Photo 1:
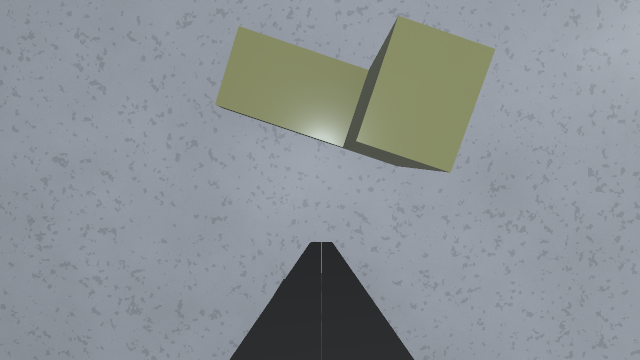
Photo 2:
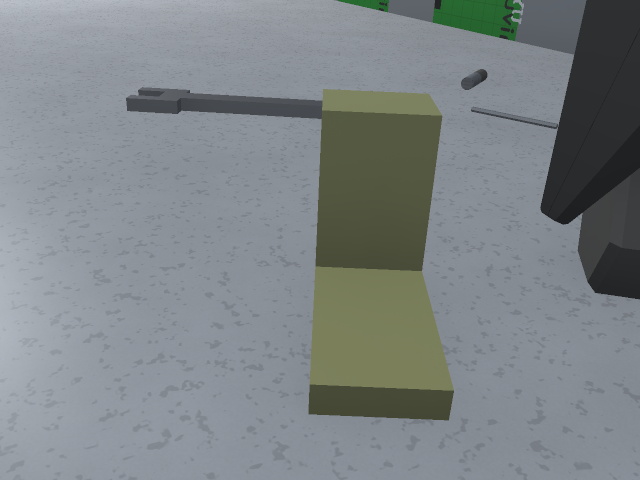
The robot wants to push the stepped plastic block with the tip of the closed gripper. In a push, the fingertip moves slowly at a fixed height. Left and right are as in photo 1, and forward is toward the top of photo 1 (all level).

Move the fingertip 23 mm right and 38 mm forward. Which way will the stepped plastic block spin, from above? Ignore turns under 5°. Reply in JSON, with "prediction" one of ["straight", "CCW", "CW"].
{"prediction": "CCW"}

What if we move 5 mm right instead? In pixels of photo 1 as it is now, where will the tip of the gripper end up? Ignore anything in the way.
(334, 245)
